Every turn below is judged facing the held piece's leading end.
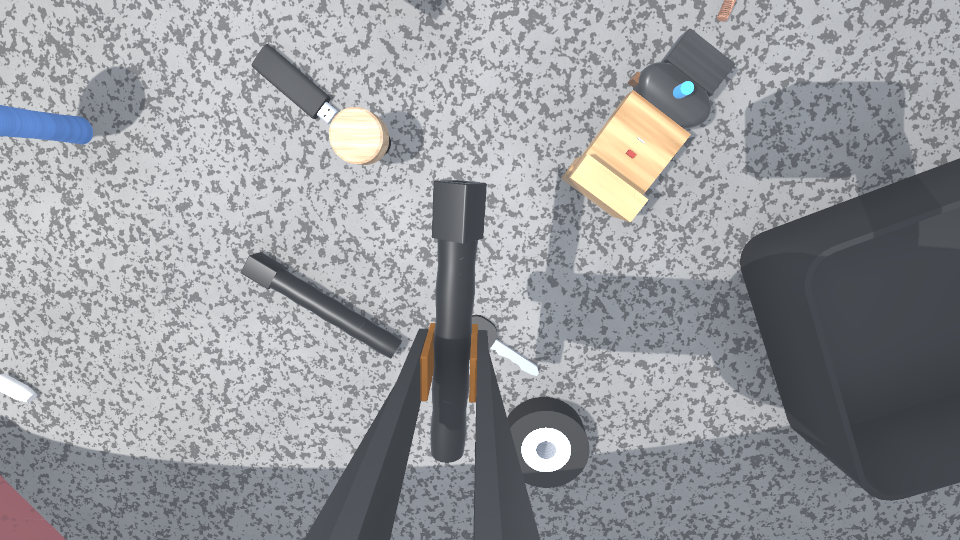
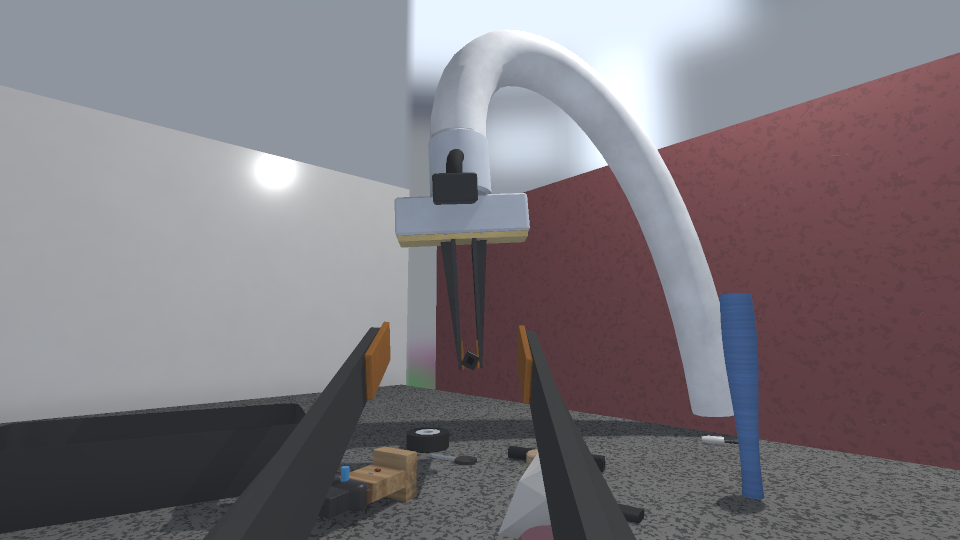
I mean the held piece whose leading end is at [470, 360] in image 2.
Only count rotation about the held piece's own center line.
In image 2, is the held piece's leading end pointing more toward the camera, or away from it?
Toward

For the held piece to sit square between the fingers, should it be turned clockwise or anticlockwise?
Anticlockwise

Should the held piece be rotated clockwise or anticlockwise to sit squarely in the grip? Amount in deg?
30° anticlockwise
